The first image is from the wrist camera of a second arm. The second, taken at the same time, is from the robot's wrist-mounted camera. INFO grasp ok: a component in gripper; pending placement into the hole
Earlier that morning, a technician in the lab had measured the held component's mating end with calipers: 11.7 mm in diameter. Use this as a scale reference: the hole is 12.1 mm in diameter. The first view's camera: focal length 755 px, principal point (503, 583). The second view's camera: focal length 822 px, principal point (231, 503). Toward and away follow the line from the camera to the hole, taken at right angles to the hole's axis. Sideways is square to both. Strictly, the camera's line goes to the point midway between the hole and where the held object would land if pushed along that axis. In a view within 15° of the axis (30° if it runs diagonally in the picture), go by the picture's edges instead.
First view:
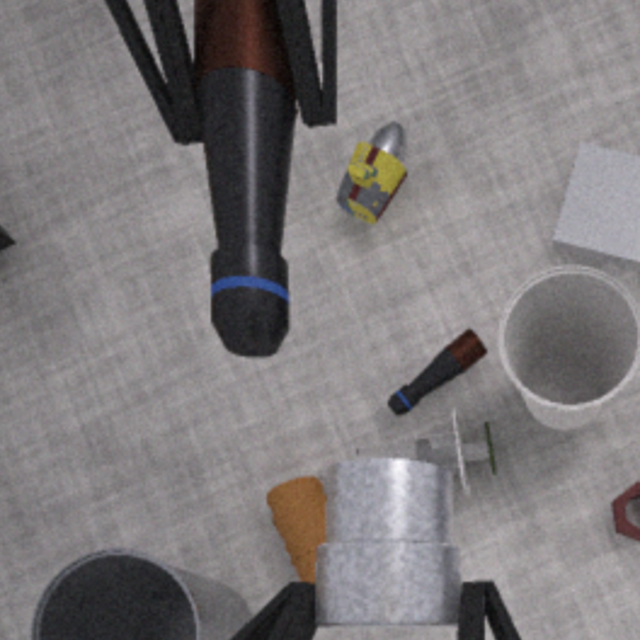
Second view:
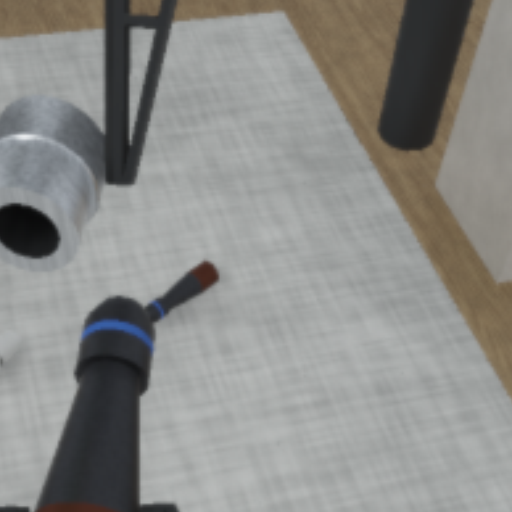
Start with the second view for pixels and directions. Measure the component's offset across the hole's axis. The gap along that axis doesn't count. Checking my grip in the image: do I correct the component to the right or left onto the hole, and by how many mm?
Left, 19.3 mm

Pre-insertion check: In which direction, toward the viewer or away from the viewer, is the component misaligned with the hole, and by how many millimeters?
Toward the viewer, 9.5 mm

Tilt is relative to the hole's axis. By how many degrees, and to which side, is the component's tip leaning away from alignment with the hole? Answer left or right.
2 degrees, left

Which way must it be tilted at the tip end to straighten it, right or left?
right
